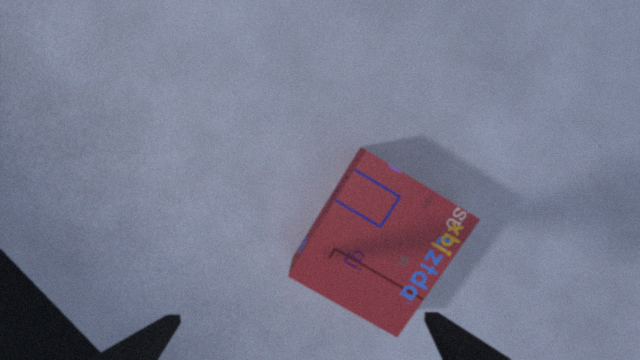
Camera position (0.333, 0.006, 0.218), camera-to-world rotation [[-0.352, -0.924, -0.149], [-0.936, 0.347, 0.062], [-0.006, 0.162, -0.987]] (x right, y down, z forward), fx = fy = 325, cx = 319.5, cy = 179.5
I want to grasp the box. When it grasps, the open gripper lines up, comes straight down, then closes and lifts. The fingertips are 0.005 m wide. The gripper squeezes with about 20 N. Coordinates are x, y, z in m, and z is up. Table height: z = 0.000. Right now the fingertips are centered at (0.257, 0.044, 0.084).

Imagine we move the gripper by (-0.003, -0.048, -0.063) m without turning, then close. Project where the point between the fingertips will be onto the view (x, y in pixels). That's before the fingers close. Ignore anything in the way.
(380, 238)

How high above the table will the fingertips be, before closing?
0.021 m

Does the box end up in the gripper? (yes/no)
yes

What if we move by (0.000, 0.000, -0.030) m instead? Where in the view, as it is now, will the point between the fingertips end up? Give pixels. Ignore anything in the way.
(305, 284)

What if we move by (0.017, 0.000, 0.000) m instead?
(288, 284)

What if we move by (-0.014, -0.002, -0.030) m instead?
(318, 306)

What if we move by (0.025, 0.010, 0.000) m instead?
(261, 275)
